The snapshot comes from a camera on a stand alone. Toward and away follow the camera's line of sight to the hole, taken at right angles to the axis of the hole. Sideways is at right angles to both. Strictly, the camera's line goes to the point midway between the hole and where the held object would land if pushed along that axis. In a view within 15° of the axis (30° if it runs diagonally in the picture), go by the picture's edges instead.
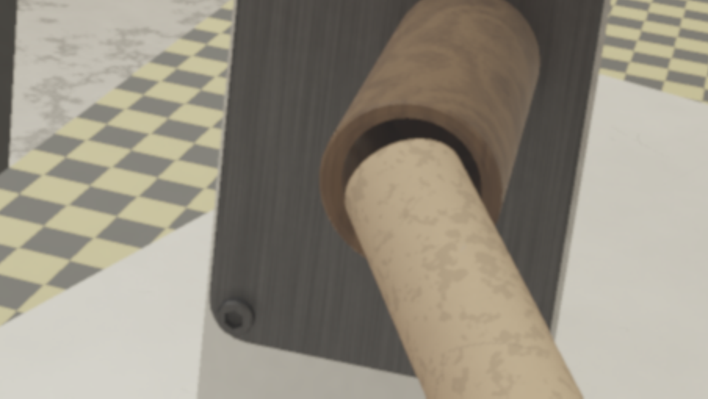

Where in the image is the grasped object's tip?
(404, 187)
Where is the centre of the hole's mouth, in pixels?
(409, 188)
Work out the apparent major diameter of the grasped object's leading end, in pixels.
123 px
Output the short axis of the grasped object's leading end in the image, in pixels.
85 px
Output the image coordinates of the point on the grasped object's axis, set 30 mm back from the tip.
(490, 370)
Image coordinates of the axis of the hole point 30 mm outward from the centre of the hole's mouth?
(365, 290)
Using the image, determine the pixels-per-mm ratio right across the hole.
7.7
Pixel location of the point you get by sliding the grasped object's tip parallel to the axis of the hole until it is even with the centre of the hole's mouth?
(418, 154)
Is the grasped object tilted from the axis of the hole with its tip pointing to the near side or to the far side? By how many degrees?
near side, 10 deg
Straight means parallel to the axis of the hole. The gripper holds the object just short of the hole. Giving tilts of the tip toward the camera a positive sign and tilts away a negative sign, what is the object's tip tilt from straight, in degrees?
+10°
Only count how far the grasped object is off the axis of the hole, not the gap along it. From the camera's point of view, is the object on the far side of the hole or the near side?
The near side
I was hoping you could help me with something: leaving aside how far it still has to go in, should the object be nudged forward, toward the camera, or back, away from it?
back
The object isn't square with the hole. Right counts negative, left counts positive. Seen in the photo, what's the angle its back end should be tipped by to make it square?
33°
